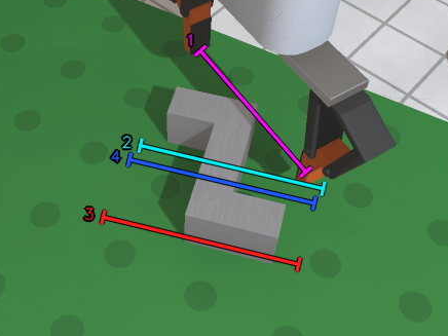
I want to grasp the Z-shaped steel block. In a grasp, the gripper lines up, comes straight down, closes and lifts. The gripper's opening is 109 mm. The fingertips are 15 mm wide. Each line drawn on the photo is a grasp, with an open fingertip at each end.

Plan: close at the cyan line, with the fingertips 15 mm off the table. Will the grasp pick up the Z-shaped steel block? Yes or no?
Yes
